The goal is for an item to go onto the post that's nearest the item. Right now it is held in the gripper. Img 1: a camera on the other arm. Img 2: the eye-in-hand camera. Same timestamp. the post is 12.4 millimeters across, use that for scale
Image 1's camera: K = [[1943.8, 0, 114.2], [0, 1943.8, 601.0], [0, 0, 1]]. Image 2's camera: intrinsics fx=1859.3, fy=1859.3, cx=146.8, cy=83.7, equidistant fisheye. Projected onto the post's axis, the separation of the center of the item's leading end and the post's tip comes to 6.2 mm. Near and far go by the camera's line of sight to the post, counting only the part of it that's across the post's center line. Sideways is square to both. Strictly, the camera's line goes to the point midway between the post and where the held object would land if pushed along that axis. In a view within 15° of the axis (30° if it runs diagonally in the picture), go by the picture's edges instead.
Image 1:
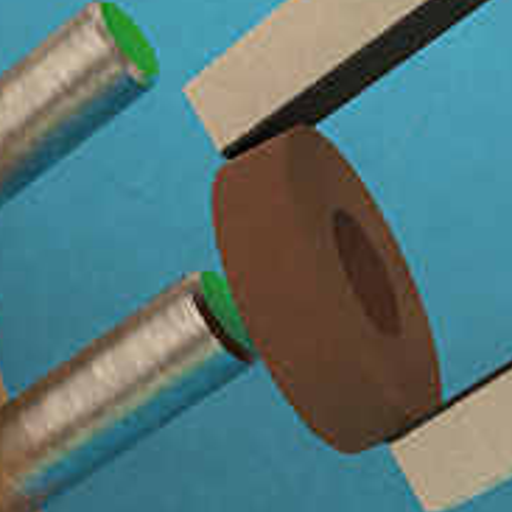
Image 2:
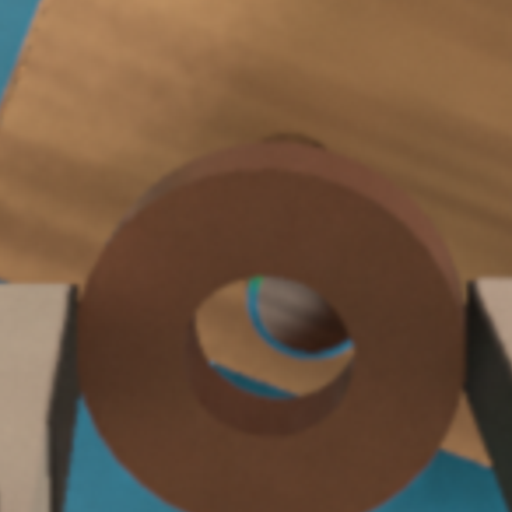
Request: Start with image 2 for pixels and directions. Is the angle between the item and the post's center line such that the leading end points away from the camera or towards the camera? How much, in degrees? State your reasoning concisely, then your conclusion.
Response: Leading end at [277, 322]
10 mm back along its center line: [266, 363]
If it were straight, that would be at [283, 359]
The difference has a component of 1.0 px away from the camera
At about 11.09 px/mm, that's 1.0 / 11.09 = 0.1 mm
Its tail end leans asin(0.1 / 10) = 1° that way, so its leading end points towards the camera
Answer: Towards, 1°
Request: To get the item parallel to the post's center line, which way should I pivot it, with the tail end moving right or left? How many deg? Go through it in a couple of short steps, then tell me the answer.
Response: Leading end at [277, 322]
10 mm back along its center line: [266, 363]
If it were straight, that would be at [283, 359]
The difference has a component of 17.6 px left
At about 11.82 px/mm, that's 17.6 / 11.82 = 1.5 mm
Its tail end leans asin(1.5 / 10) = 9° that way, so its leading end points right
Answer: Right, 9°
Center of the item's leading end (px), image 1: [293, 308]
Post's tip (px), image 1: [231, 311]
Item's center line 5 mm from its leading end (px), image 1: [334, 289]
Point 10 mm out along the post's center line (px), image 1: [305, 259]
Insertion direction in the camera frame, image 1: [-0.75, 0.48, 0.46]
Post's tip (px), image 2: [313, 301]
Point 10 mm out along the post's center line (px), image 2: [321, 335]
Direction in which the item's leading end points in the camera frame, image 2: [0.16, -0.23, 0.96]
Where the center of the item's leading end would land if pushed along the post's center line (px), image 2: [274, 301]
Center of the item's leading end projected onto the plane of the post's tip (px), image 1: [248, 340]
